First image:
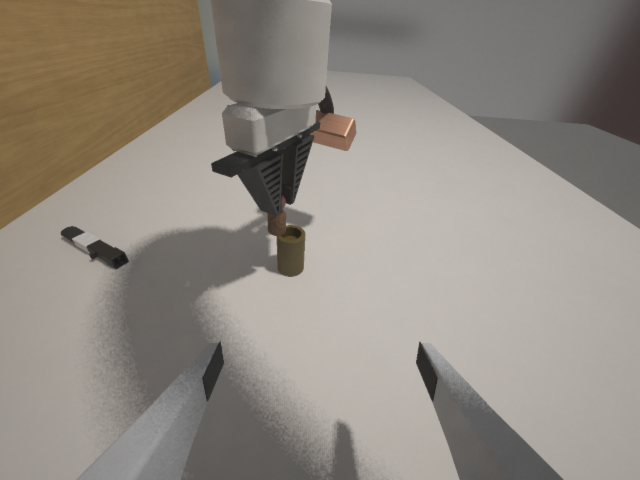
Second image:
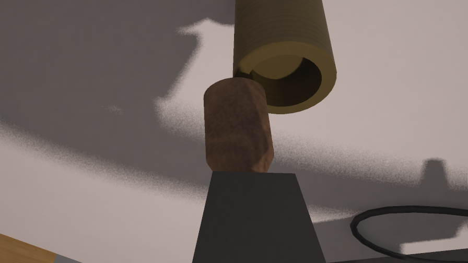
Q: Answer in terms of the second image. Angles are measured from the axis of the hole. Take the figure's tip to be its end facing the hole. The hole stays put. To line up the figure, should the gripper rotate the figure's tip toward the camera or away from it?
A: Rotate the tip 6° away from the camera.
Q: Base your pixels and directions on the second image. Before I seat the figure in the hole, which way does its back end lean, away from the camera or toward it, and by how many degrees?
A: Away from the camera, by 6 degrees.
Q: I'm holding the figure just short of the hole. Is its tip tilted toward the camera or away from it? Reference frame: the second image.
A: Toward the camera.
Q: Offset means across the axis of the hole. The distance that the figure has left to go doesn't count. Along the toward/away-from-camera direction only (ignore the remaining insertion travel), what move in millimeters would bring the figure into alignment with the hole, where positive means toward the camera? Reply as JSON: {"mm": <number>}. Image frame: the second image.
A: {"mm": 3.0}
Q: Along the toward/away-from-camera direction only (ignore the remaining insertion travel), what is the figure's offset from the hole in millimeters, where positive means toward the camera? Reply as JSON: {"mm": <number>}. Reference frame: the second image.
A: {"mm": -3.0}
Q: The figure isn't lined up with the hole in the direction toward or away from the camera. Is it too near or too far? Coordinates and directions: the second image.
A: Too far
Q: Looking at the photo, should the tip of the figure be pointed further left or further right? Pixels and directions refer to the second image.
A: It should be pointed further right.
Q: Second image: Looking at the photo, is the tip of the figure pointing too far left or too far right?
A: It's pointing too far left.
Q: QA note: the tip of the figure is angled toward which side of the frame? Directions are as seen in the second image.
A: Left
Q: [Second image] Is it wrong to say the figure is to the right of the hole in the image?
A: Yes
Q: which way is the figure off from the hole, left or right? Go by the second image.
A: left
